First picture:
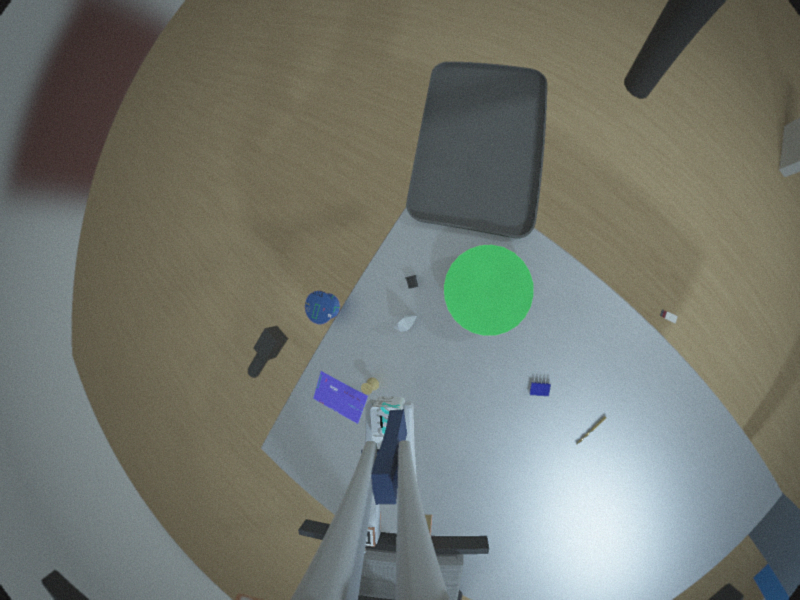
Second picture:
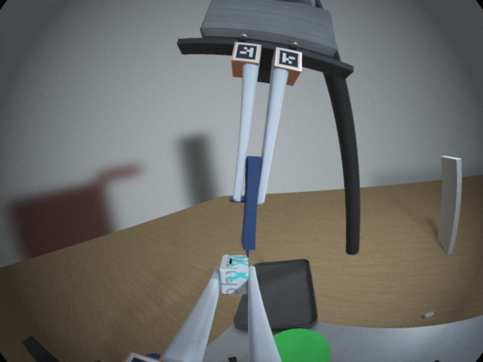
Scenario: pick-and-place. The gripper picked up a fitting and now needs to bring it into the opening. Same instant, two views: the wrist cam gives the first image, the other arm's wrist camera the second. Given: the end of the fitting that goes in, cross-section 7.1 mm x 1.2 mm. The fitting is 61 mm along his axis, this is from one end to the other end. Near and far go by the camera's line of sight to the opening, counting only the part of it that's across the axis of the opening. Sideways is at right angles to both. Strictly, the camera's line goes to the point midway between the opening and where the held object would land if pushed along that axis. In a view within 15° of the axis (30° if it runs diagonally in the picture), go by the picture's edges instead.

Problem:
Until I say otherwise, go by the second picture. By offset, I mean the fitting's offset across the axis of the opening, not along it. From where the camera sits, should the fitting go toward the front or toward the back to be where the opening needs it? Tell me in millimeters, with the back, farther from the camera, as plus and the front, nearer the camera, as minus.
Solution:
-4.3 mm

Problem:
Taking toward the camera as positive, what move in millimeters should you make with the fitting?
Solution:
4.3 mm

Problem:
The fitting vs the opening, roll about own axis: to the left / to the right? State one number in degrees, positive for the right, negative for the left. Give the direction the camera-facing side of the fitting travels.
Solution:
6

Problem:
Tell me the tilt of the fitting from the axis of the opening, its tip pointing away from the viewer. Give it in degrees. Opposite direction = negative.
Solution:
1

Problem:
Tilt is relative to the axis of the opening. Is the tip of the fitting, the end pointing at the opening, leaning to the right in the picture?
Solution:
No

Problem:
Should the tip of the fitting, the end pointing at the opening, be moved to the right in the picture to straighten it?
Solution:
Yes

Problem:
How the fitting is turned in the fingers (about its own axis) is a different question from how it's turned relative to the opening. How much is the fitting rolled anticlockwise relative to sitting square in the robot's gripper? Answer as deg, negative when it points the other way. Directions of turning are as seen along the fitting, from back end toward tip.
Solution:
6

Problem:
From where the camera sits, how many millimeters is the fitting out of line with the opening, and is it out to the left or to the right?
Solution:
10.2 mm, to the right
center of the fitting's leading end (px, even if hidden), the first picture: (399, 416)
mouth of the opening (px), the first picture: (381, 421)
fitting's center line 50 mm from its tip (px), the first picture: (386, 472)
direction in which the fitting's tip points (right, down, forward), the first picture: [0.09, -0.05, 0.99]
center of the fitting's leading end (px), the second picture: (247, 255)
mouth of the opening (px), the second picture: (230, 261)
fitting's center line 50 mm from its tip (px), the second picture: (251, 175)
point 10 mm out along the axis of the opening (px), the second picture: (230, 246)
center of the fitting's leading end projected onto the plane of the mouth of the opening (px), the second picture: (247, 257)
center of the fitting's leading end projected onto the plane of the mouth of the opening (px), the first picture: (400, 414)

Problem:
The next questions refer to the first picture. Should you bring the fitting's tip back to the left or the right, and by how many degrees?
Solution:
The right, 3°

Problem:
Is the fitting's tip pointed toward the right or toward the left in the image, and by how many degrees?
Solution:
Toward the left, 3°

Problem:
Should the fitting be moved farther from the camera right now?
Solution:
Yes

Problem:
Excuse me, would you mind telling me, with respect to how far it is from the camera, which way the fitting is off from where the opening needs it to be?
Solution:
Too near the camera
